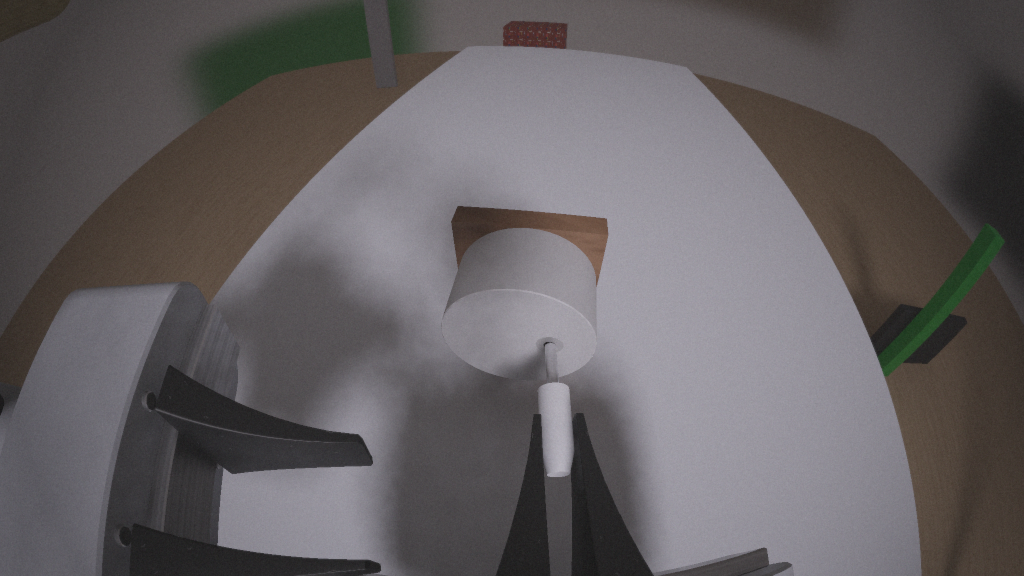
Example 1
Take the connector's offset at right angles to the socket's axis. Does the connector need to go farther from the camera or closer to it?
Farther from the camera, by 4 mm.
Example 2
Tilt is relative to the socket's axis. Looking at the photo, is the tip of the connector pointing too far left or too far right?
It's pointing too far left.
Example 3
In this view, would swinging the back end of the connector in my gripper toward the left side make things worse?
No
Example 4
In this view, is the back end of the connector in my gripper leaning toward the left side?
No
